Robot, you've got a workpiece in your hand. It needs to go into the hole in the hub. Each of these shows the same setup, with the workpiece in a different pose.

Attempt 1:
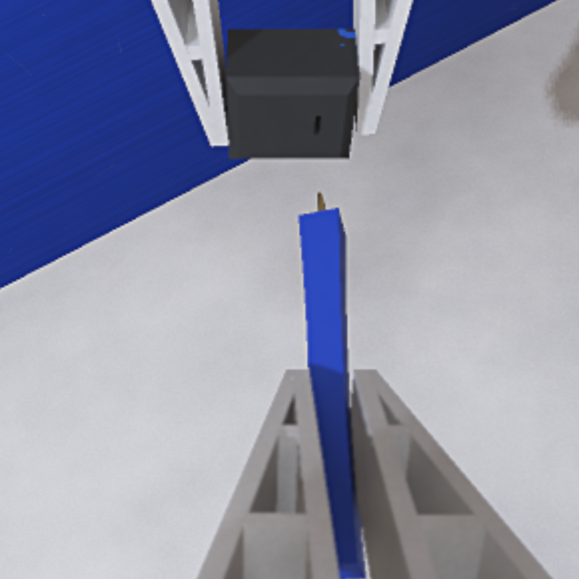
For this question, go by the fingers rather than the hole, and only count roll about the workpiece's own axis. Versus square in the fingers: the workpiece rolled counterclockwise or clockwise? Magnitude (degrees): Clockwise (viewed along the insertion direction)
counterclockwise, 16°
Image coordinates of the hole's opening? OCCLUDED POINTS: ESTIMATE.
(317, 125)
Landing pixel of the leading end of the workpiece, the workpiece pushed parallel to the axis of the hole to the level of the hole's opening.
(318, 138)
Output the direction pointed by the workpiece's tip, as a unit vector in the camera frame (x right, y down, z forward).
[0.01, -0.88, 0.47]
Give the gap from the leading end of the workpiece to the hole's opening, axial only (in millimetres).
16.4 mm

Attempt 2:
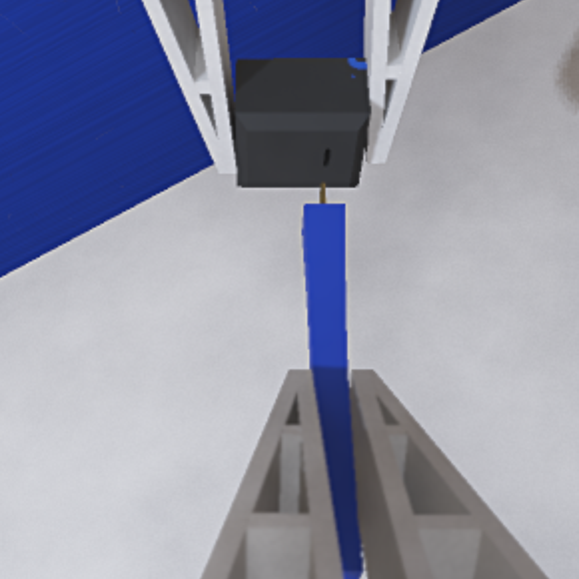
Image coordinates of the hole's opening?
(327, 157)
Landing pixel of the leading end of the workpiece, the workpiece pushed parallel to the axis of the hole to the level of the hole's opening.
(320, 151)
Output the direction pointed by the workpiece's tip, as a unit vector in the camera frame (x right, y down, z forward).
[0.01, -0.91, 0.41]
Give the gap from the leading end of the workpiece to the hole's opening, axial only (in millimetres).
9.4 mm

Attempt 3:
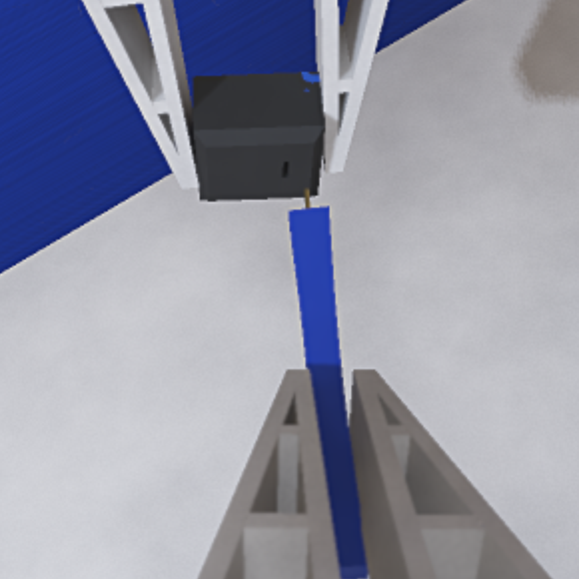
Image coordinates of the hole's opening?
(285, 170)
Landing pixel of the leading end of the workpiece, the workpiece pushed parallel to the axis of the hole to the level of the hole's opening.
(303, 154)
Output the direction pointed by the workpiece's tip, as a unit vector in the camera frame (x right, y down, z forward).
[-0.04, -0.89, 0.45]
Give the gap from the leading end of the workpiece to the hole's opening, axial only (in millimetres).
10.2 mm

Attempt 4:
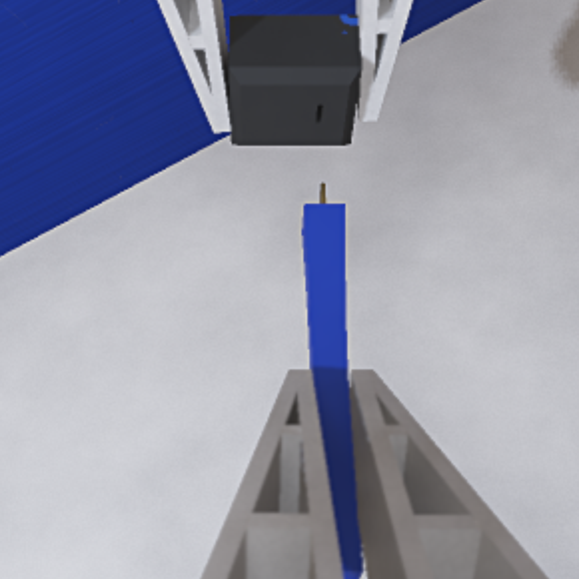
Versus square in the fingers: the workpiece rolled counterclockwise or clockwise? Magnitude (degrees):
0°
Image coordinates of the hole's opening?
(319, 113)
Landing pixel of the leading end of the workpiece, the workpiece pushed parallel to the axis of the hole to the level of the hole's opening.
(319, 113)
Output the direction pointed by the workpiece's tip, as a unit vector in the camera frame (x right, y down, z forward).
[0.01, -0.91, 0.41]
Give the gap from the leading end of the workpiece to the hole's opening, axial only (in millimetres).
19.1 mm

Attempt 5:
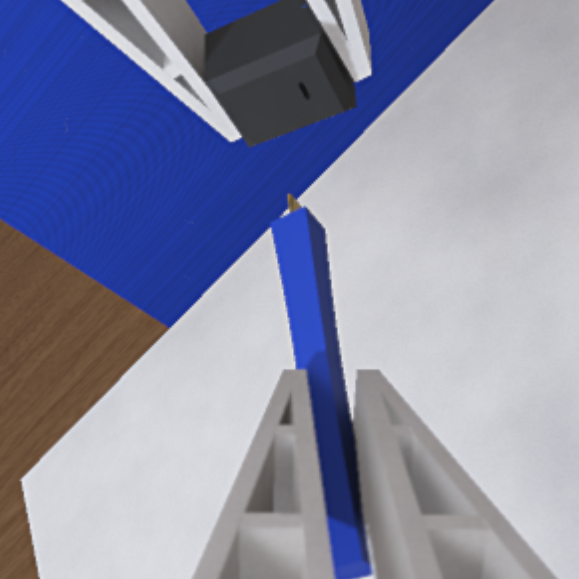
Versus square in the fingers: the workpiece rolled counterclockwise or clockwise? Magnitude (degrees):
counterclockwise, 32°
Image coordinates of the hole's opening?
(304, 91)
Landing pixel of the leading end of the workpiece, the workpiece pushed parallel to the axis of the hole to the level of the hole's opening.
(288, 102)
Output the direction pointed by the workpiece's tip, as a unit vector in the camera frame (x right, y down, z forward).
[-0.09, -0.88, 0.46]
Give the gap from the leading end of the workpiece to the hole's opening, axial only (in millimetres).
25.5 mm

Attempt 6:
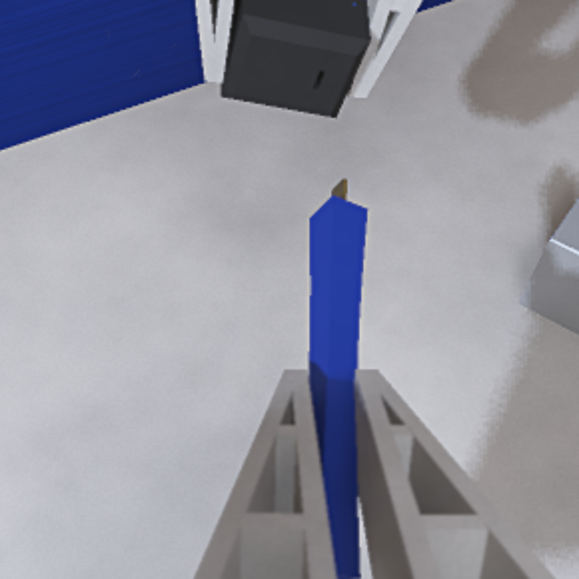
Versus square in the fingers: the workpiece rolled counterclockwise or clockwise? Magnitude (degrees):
clockwise, 27°
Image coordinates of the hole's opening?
(319, 80)
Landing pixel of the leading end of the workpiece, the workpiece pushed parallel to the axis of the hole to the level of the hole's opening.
(334, 82)
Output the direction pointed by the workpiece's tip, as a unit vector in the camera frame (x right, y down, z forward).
[0.07, -0.92, 0.38]
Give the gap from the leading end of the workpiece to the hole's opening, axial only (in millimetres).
25.8 mm

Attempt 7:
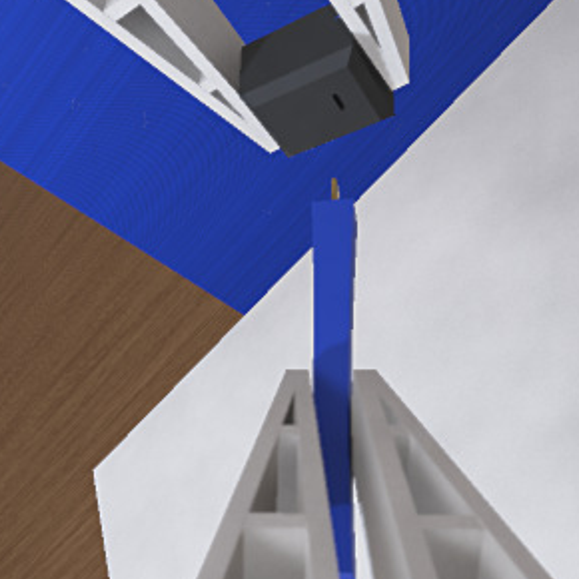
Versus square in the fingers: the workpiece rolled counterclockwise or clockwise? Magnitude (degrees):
counterclockwise, 12°
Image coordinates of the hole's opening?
(338, 102)
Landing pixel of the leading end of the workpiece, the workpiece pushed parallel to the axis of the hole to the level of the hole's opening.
(334, 95)
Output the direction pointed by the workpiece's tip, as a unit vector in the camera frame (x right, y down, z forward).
[0.06, -0.92, 0.38]
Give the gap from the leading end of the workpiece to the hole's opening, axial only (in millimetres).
22.4 mm
